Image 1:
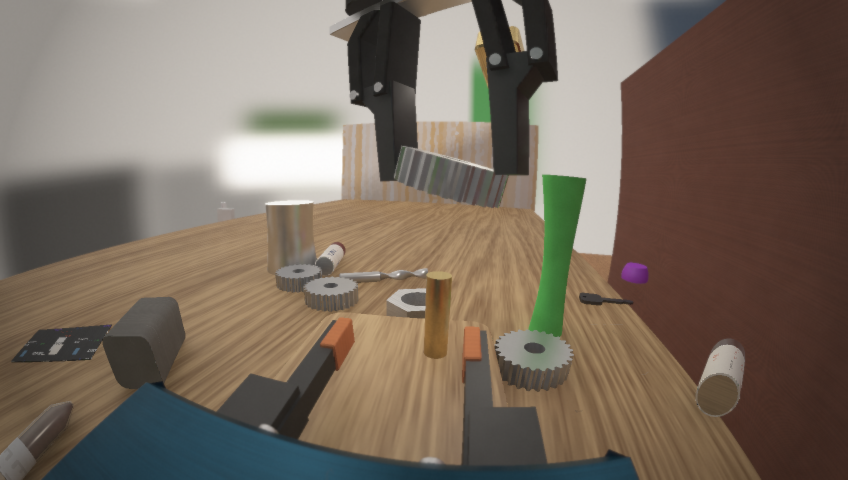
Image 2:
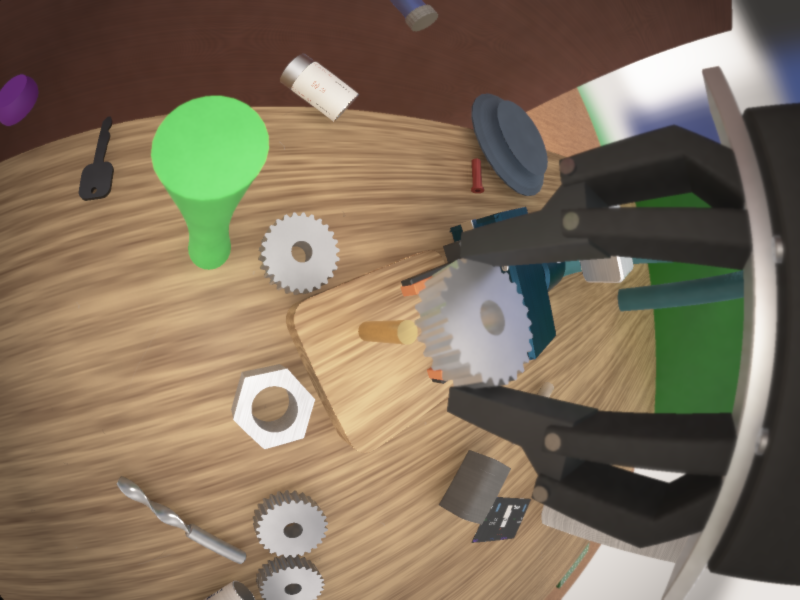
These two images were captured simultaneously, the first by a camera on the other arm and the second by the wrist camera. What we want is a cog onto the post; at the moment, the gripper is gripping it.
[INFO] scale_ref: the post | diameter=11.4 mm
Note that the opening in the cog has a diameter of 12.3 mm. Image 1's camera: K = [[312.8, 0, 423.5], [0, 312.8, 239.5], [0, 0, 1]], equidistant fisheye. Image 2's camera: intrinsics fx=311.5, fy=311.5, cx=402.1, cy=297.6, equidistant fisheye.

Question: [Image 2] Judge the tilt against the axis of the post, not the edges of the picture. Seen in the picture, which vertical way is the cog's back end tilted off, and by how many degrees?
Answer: Up, 13.8°
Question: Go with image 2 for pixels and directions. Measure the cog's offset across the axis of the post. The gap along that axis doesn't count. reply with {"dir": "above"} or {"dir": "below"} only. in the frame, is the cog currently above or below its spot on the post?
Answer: {"dir": "above"}
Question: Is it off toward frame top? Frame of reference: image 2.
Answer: Yes
